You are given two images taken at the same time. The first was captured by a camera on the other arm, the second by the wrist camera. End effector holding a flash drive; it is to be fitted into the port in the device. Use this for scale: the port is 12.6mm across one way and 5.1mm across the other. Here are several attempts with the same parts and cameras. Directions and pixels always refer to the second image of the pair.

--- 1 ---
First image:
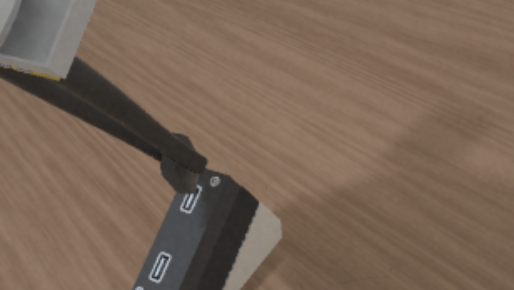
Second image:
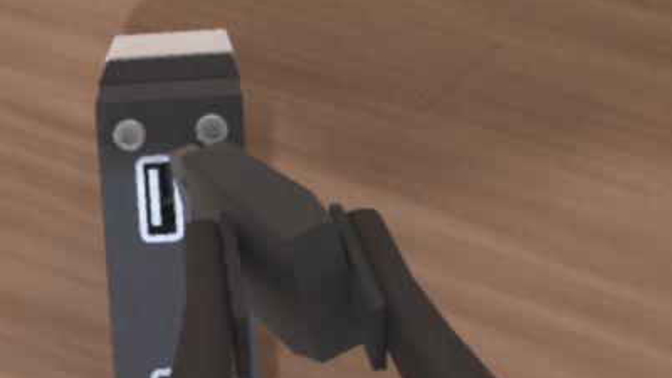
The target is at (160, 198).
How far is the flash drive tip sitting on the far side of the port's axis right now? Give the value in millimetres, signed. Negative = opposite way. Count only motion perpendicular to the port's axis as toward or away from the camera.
-6.1

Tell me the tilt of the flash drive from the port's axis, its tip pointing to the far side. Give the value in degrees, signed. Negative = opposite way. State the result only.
1

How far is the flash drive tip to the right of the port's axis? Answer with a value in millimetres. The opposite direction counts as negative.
4.8

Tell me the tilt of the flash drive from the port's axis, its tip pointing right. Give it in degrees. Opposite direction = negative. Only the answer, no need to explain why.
-19

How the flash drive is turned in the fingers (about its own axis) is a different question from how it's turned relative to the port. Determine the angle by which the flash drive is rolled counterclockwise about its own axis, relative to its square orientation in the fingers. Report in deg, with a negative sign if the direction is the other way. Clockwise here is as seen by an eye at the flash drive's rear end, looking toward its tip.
12

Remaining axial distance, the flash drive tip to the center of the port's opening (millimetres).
11.4 mm

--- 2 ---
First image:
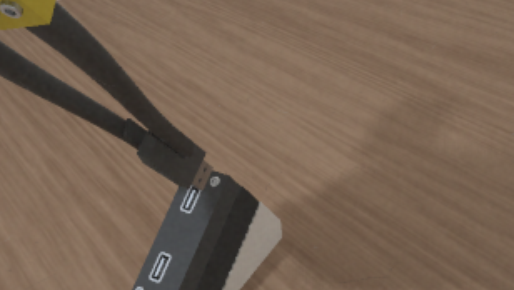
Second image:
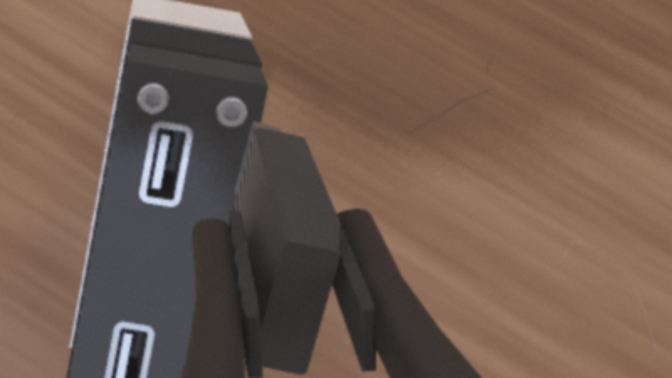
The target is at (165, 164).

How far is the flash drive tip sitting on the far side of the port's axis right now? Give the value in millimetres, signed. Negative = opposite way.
-3.5

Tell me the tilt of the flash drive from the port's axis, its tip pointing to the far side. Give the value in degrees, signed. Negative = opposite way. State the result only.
-3

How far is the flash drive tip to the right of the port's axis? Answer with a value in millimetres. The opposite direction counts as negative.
15.0

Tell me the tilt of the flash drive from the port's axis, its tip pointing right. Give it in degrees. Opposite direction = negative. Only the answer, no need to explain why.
1

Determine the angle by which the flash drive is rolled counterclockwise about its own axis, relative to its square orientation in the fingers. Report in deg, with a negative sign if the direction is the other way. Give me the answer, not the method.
-17

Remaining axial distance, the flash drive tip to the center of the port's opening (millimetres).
15.3 mm

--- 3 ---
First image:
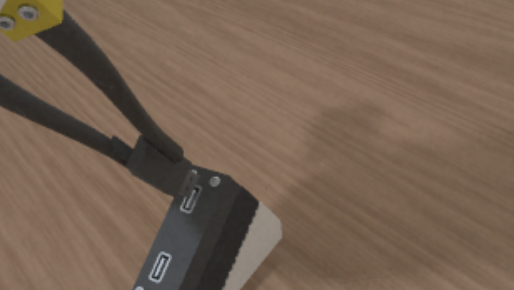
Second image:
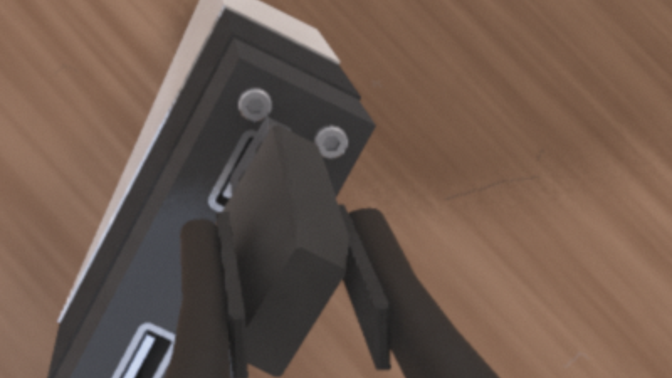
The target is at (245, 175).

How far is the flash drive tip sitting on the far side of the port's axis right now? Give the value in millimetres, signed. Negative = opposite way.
-4.2

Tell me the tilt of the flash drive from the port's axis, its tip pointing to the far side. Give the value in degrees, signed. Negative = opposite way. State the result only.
-3

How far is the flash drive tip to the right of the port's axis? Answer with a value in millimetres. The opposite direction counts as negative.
3.1

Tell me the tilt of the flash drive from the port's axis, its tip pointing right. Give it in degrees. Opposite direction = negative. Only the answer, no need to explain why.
2

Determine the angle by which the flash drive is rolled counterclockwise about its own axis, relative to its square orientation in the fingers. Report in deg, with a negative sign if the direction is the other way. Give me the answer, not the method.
-32

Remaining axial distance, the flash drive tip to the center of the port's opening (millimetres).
3.4 mm
